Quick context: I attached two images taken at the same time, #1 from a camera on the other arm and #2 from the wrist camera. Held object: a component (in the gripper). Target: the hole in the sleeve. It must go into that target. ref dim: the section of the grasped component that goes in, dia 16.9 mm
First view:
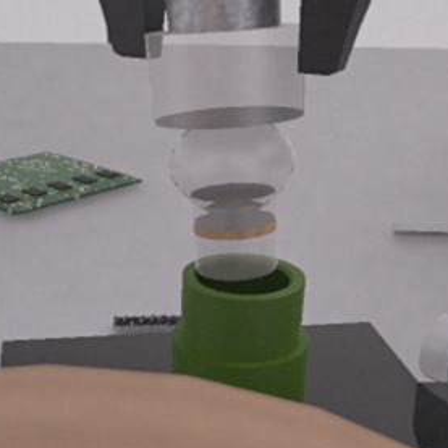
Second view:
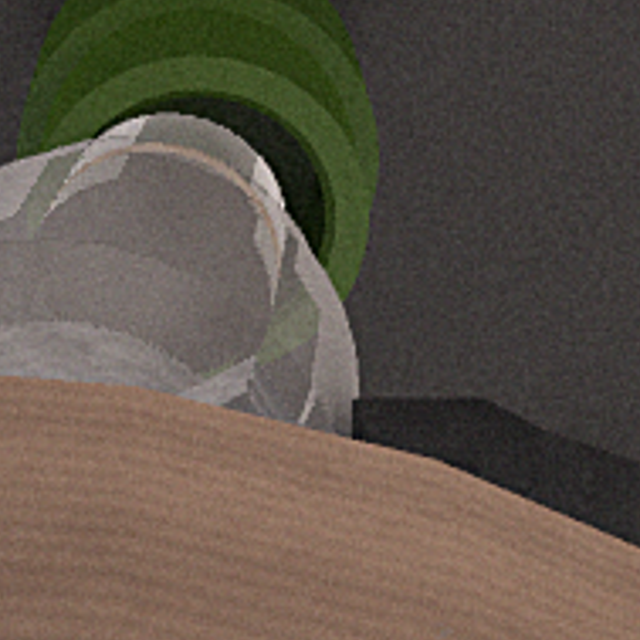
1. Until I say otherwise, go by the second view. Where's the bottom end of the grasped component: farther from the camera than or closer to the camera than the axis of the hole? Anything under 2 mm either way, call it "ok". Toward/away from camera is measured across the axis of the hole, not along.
ok
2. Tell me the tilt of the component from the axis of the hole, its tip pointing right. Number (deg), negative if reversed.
+6
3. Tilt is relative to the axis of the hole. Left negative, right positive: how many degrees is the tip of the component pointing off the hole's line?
6°
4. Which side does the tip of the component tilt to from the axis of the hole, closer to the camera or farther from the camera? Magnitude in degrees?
1° farther
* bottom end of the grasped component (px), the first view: (236, 267)
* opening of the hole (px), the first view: (243, 275)
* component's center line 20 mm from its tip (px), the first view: (231, 170)
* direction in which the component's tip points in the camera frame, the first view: [0.06, 0.89, 0.44]
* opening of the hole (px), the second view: (198, 223)
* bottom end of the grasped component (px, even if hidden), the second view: (173, 220)
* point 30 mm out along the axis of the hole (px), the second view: (198, 400)
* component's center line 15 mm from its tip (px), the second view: (146, 293)
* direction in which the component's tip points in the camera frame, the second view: [0.11, -0.42, 0.90]
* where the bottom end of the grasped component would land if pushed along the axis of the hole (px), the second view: (174, 215)
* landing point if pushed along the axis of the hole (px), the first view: (236, 272)
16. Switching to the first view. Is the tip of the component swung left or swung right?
It's swung right.
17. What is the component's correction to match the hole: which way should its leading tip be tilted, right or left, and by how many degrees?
Left, 6 degrees
